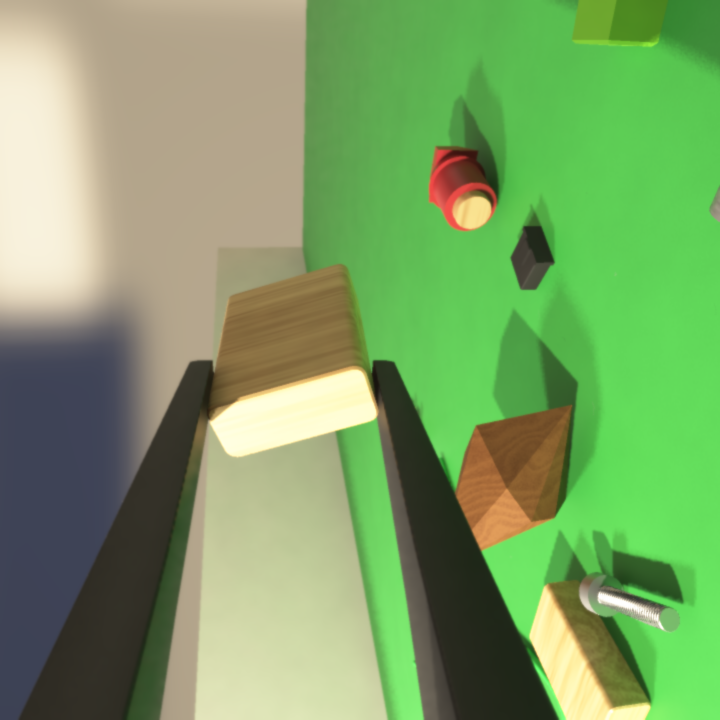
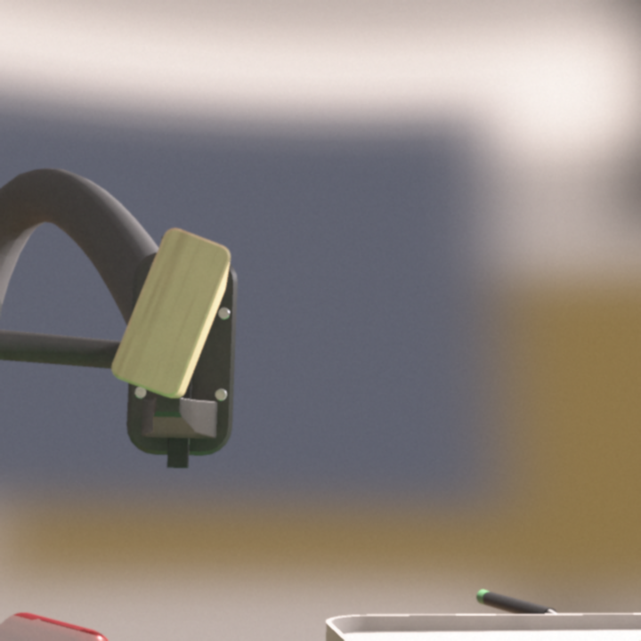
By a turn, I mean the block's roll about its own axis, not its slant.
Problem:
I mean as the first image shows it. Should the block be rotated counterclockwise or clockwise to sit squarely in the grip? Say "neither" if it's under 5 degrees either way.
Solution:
Clockwise

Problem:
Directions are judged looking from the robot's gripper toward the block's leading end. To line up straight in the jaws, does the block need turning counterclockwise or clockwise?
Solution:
Clockwise

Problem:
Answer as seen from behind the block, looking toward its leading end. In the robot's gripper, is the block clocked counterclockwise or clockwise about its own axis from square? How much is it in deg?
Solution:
Counterclockwise, 18.9 degrees

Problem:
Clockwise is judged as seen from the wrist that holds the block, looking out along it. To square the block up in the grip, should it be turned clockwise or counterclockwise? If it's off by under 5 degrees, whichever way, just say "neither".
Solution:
Clockwise
